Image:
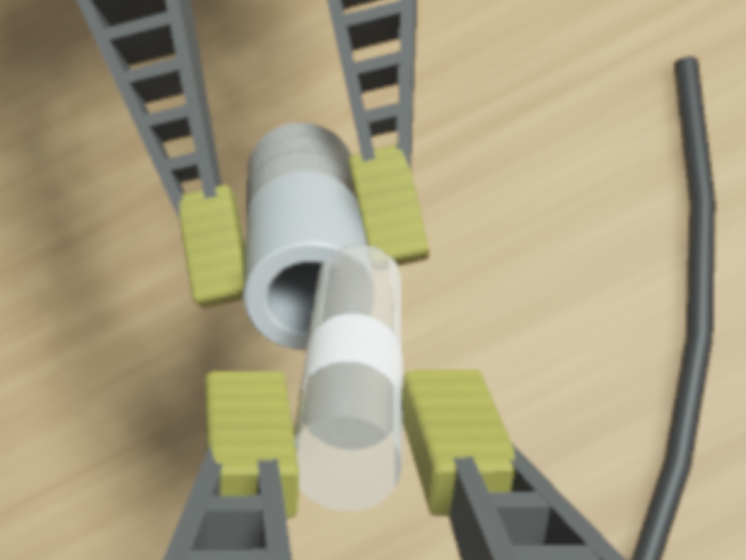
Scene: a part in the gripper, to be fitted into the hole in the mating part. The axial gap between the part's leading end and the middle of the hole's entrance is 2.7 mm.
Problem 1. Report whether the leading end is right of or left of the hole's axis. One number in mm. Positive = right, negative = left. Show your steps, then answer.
Leading end at (359, 279), hole at (309, 299)
Gap along the axis ≈ 2.7 mm
Pushed straight in, it lands at (358, 270)
Its miss has a component of 51.5 px right
Scale that way ≈ 6.33 px/mm
Offset = 51.5 / 6.33 = 8.1 mm
Answer: 8.1

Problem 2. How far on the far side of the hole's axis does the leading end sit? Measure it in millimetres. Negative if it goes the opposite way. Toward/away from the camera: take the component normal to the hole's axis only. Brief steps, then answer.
Leading end at (359, 279), hole at (309, 299)
Gap along the axis ≈ 2.7 mm
Pushed straight in, it lands at (358, 270)
Its miss has a component of 23.5 px toward the camera
Scale that way ≈ 5.3 px/mm
Offset = 23.5 / 5.3 = 4.4 mm
Answer: -4.4

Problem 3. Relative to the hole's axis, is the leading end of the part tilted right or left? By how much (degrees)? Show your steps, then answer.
Leading end at (359, 279)
50 mm back along its center line: (345, 456)
If it were straight, that would be at (393, 508)
The difference has a component of 42.2 px left
At about 8.74 px/mm, that's 42.2 / 8.74 = 4.8 mm
Its tail end leans asin(4.8 / 50) = 6° that way, so its leading end points right
Answer: Right, 6°

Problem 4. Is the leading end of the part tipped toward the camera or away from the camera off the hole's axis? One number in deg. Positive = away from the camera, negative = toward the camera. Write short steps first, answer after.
If it were straight, the part would be seen about 33° from end-on
It's seen about 24° from end-on
Its tail end leans 33 - 24 = 9° toward the camera, so its leading end points away from the camera
Answer: 9
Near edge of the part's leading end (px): (356, 245)
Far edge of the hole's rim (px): (313, 333)
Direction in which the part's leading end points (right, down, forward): [0.16, -0.39, 0.91]
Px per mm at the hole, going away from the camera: 5.2
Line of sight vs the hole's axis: 33°
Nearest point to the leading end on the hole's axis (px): (310, 308)
